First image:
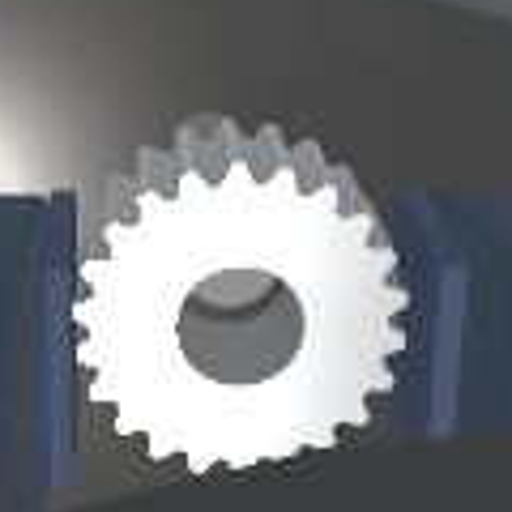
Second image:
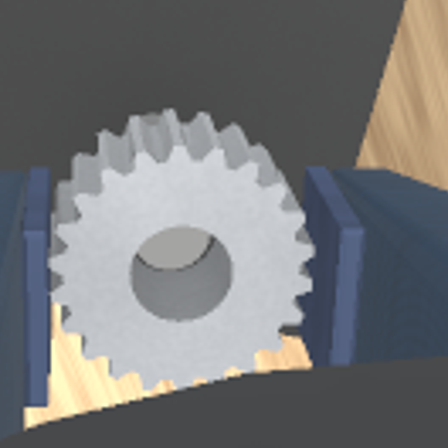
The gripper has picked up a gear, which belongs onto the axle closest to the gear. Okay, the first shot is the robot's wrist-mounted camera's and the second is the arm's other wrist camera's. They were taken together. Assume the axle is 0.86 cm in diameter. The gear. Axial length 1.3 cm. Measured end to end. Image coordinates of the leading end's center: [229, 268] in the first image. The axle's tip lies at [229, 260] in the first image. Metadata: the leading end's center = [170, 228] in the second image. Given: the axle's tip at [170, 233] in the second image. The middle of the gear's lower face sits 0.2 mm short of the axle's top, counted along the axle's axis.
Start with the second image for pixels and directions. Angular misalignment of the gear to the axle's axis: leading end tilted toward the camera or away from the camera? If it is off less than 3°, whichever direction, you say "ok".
ok

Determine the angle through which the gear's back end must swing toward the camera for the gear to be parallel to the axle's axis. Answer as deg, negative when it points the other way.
0

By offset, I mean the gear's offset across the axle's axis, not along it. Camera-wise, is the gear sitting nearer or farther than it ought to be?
nearer

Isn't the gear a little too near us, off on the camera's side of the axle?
Yes
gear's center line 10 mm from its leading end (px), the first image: [237, 310]
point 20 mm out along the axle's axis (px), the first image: [247, 350]
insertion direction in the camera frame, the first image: [0.01, -0.39, 0.92]
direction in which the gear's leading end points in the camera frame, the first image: [0.02, -0.39, 0.92]
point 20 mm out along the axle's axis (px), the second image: [185, 305]
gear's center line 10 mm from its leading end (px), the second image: [178, 261]
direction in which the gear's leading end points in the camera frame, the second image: [0.00, -0.39, 0.92]
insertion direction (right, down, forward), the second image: [0.01, -0.39, 0.92]
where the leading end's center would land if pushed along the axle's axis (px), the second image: [170, 227]
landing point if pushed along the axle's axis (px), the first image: [229, 267]
